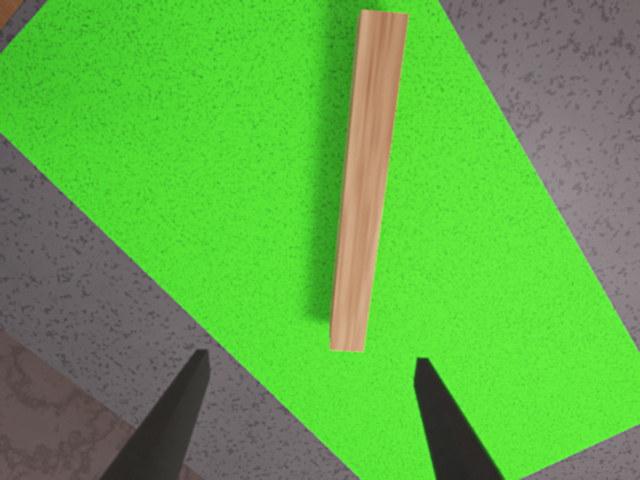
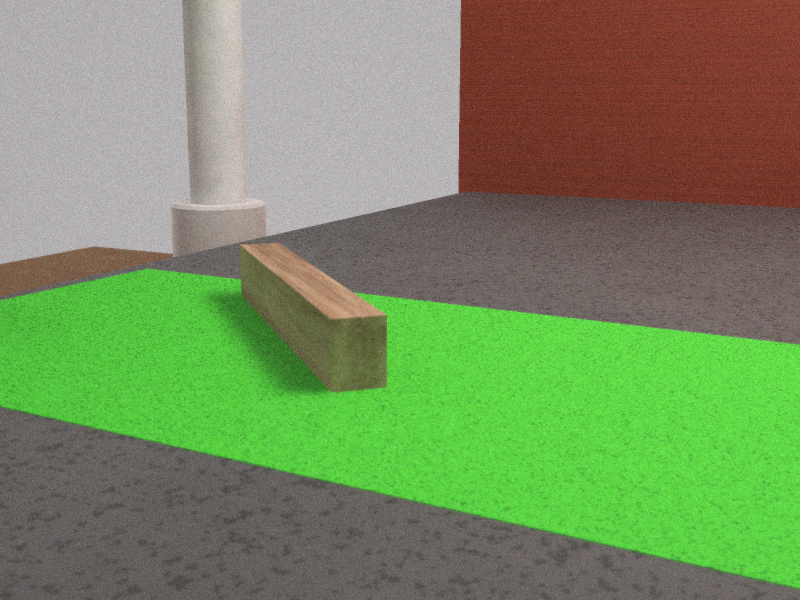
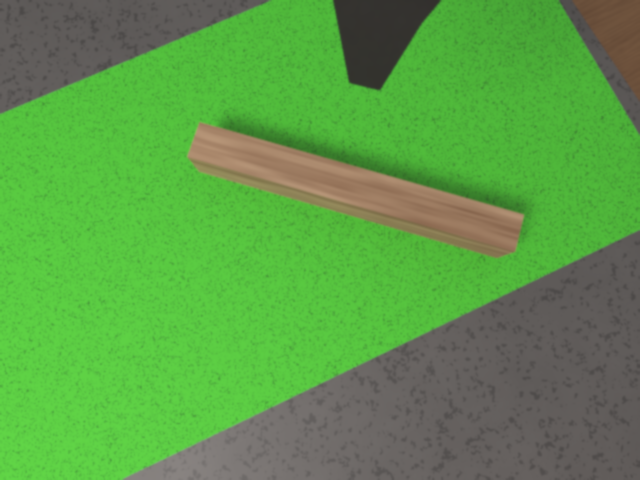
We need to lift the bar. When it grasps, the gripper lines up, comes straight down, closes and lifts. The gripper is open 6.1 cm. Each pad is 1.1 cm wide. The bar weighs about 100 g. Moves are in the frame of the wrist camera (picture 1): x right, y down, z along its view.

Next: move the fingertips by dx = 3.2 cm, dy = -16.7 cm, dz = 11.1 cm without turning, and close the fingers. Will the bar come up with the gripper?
Yes.

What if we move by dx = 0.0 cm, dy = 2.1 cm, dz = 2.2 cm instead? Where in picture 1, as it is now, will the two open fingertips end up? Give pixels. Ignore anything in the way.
(226, 402) and (399, 408)

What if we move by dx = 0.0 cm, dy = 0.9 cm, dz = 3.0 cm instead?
(231, 360) and (395, 366)

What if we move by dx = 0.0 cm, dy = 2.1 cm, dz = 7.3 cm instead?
(251, 359) and (378, 364)

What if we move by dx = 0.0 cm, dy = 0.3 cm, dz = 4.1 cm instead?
(238, 337) and (390, 342)
